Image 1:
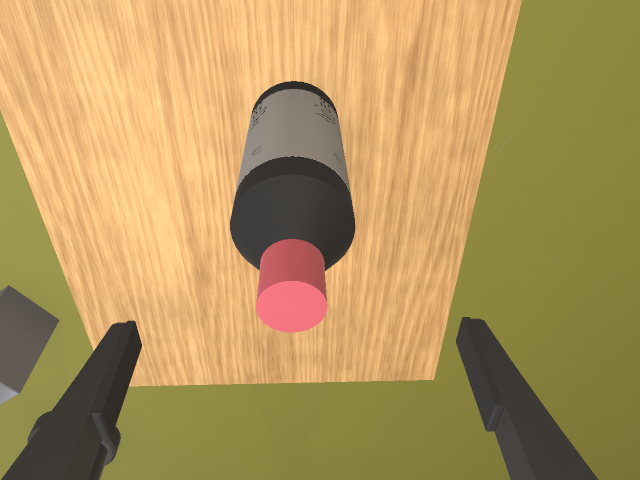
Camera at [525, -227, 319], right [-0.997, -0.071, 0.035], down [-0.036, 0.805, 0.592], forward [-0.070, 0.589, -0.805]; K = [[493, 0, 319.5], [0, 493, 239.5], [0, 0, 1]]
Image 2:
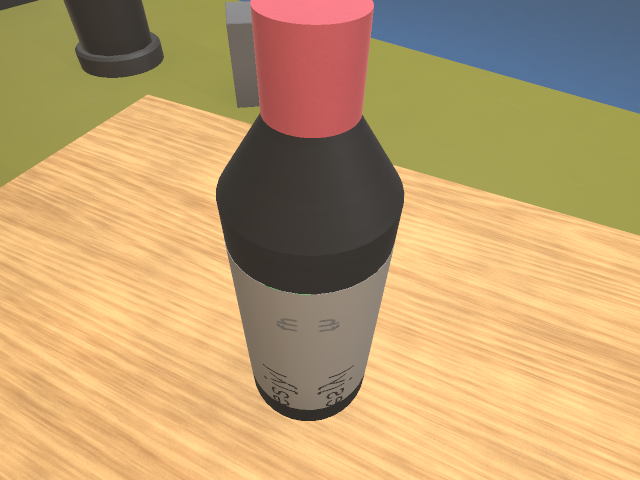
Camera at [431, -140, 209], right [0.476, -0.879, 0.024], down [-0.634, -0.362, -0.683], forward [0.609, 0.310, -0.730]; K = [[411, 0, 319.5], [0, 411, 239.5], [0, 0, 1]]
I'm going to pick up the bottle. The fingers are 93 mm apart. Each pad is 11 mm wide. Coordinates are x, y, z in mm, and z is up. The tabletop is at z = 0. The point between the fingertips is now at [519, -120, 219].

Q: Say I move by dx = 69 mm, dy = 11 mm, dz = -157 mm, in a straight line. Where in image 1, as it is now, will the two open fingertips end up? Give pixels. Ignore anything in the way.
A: [87, 131] and [258, 131]

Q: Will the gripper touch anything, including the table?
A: Yes

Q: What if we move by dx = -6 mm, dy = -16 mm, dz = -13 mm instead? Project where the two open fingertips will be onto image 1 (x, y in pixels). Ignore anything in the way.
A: [164, 261] and [479, 259]

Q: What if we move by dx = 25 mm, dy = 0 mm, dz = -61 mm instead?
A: [114, 212] and [354, 211]

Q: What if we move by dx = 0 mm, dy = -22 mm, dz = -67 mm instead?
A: [177, 158] and [425, 159]

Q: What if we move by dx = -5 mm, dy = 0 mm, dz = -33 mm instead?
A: [180, 261] and [448, 259]

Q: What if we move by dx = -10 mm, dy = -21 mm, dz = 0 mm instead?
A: [166, 277] and [512, 275]

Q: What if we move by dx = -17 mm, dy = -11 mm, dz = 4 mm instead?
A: [193, 316] and [530, 312]

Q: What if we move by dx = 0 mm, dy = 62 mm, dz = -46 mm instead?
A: [187, 353] and [398, 350]
